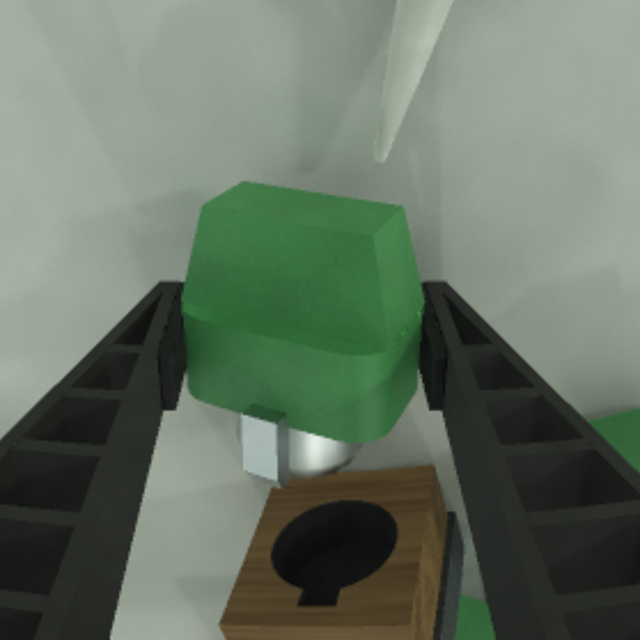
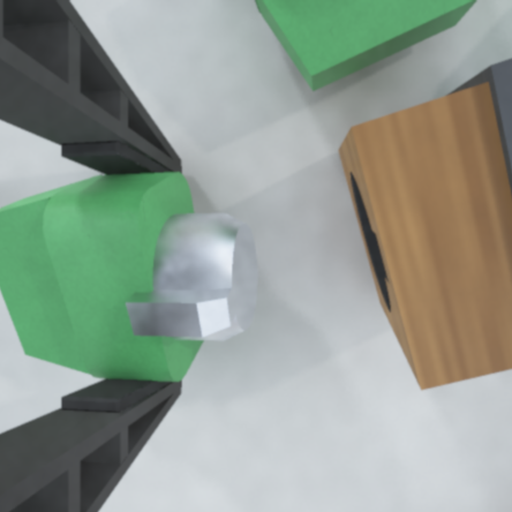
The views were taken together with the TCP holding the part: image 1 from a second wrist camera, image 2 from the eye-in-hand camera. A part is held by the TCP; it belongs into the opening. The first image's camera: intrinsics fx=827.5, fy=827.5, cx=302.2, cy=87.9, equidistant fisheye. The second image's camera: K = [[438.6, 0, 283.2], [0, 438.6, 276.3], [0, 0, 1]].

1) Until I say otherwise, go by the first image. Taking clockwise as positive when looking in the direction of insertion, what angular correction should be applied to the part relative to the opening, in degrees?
-13°
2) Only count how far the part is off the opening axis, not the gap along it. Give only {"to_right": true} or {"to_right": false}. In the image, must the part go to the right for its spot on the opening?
{"to_right": false}
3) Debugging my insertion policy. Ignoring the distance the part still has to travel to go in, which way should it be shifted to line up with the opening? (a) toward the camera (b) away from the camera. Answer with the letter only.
a
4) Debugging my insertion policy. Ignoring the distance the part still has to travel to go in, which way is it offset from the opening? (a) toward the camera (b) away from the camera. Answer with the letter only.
b
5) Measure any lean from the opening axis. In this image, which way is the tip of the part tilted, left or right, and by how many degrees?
Left, 15 degrees
